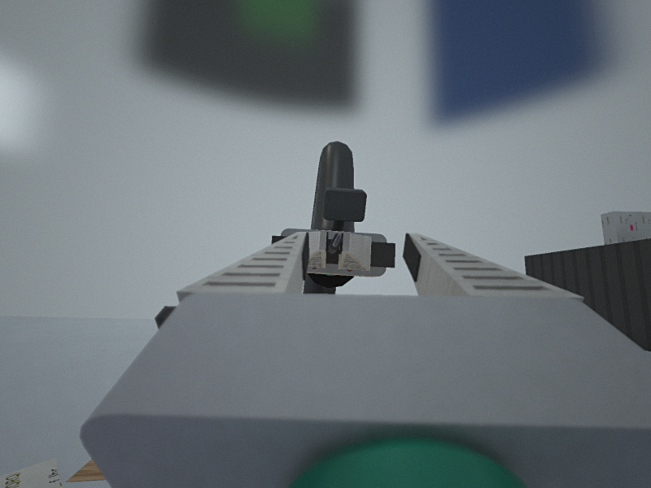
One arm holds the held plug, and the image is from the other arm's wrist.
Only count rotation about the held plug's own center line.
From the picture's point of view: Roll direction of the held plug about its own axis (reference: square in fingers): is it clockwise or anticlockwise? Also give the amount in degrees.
clockwise, 23.5°
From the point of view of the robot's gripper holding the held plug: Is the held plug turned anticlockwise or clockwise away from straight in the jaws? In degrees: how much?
anticlockwise, 23.5°
